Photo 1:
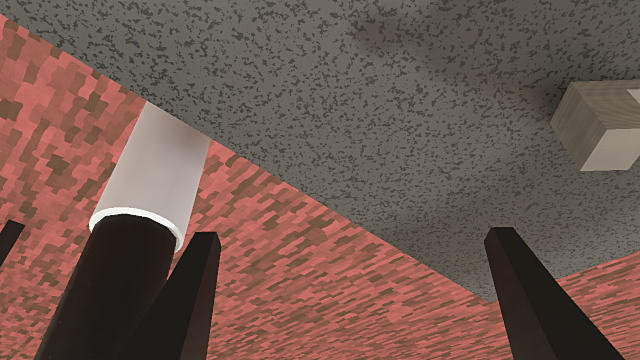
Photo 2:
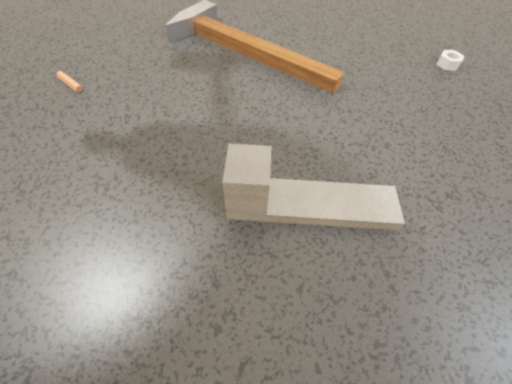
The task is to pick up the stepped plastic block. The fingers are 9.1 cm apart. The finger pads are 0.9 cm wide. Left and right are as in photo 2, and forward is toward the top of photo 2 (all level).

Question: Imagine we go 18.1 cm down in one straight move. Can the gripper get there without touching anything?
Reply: No.
